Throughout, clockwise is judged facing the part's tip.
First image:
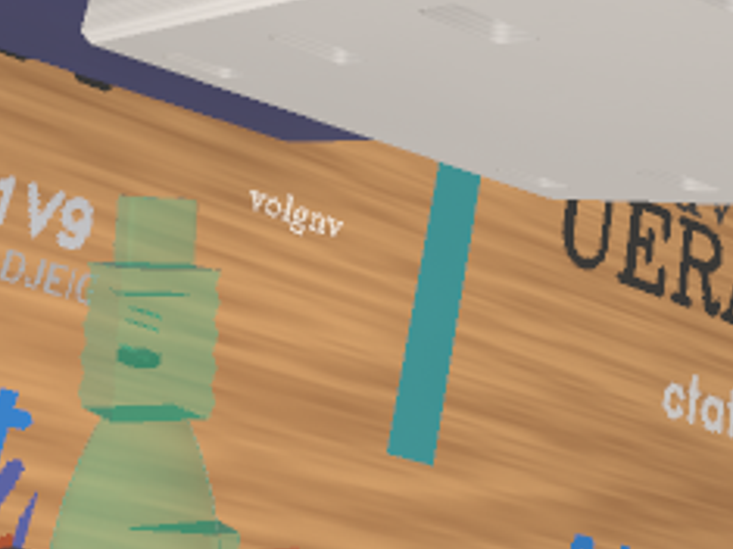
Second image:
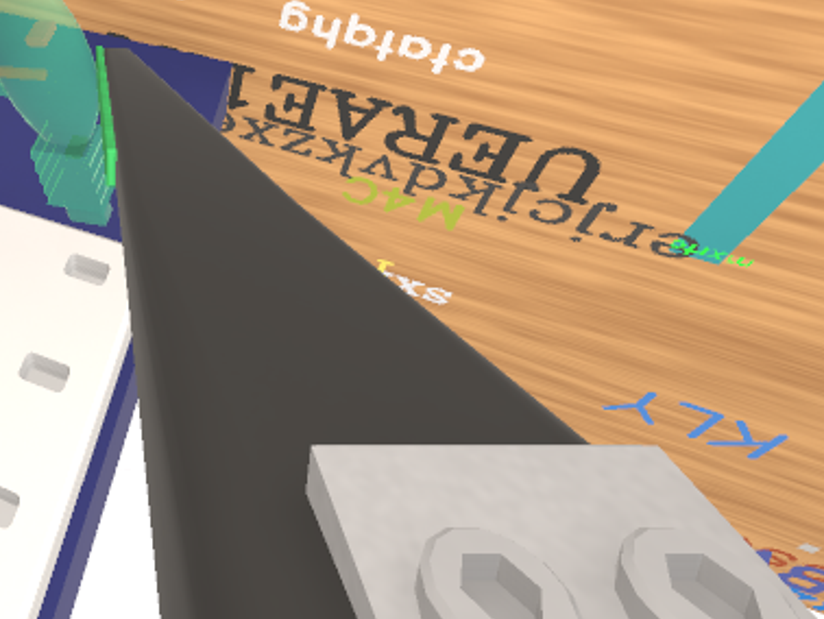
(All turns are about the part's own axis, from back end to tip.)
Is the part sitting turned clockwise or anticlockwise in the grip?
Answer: anticlockwise

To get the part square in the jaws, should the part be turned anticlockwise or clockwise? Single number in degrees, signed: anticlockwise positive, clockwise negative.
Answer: -21.2
